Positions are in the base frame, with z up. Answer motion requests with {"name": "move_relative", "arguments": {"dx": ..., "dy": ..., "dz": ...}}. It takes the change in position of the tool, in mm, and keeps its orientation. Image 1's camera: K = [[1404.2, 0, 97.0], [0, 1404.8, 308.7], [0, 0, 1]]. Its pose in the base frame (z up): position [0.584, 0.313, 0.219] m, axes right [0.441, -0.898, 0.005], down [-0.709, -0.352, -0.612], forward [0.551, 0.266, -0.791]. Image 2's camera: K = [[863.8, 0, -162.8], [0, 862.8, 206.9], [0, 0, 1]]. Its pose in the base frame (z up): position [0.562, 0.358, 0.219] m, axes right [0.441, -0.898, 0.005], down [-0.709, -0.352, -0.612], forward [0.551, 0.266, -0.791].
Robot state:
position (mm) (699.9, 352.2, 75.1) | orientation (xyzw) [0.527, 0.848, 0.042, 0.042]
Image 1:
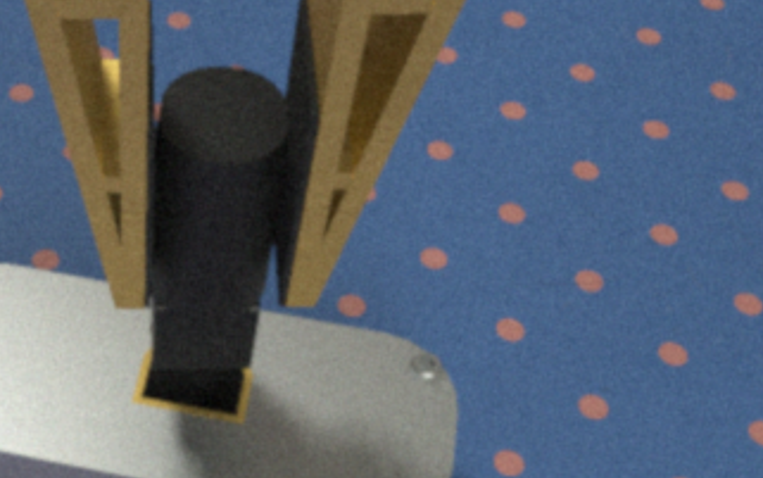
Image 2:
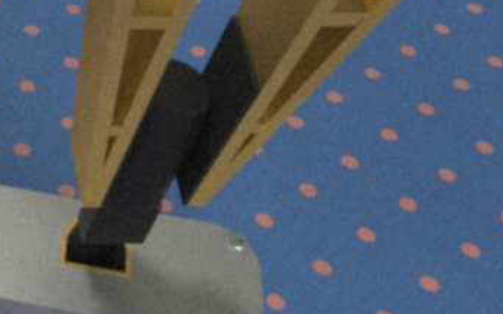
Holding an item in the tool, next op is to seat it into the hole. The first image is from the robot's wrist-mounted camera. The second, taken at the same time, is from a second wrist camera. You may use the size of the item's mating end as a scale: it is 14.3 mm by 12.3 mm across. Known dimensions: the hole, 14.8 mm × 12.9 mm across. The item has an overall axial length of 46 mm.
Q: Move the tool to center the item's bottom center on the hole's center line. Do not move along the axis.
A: {"name": "move_relative", "arguments": {"dx": 1.5, "dy": 0.3, "dz": 0.0}}
